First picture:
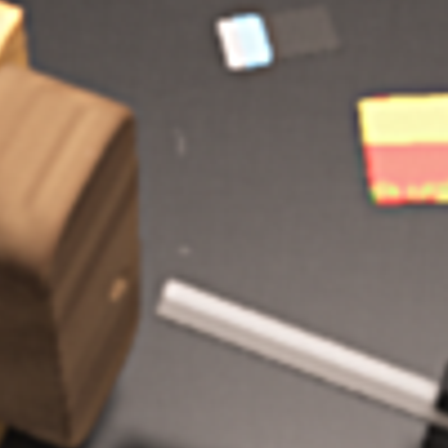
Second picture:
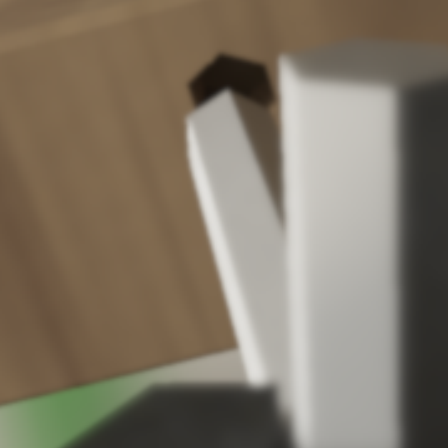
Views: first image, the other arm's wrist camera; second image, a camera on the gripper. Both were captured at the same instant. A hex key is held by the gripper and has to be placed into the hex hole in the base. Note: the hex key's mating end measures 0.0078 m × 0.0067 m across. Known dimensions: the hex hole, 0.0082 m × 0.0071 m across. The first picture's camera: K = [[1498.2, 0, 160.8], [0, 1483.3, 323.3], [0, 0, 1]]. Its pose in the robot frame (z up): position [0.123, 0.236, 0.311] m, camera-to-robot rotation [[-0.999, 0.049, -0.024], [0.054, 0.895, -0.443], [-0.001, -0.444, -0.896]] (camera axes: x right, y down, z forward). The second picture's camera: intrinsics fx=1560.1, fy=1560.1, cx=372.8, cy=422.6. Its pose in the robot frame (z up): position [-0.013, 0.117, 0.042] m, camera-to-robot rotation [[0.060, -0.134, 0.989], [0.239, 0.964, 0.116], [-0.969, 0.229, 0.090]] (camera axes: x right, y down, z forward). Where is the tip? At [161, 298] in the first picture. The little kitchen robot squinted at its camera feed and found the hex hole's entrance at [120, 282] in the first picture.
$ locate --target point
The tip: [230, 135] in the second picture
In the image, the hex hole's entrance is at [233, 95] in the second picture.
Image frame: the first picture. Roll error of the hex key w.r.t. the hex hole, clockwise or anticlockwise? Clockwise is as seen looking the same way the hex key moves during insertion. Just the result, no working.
Clockwise

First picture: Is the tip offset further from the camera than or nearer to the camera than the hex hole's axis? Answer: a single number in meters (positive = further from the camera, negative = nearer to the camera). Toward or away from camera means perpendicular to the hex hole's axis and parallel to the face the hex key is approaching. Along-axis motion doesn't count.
-0.0001

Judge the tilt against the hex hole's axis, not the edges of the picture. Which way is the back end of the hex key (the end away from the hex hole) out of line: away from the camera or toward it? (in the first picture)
Away from the camera

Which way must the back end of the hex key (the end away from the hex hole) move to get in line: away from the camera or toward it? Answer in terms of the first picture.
Toward it
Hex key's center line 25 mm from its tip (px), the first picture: [284, 346]
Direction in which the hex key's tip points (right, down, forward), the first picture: [-0.93, -0.37, 0.01]
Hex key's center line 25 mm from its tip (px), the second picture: [269, 243]
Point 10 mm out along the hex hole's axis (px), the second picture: [230, 143]
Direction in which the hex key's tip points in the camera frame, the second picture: [-0.19, -0.46, 0.87]
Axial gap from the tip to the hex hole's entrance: 0.0084 m
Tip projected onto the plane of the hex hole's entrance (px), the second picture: [232, 95]
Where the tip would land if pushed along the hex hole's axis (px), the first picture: [120, 282]

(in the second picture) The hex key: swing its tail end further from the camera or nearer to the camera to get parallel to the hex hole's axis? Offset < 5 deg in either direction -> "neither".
Further

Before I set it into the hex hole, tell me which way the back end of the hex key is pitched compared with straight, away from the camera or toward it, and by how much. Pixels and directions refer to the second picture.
Toward the camera by 7°
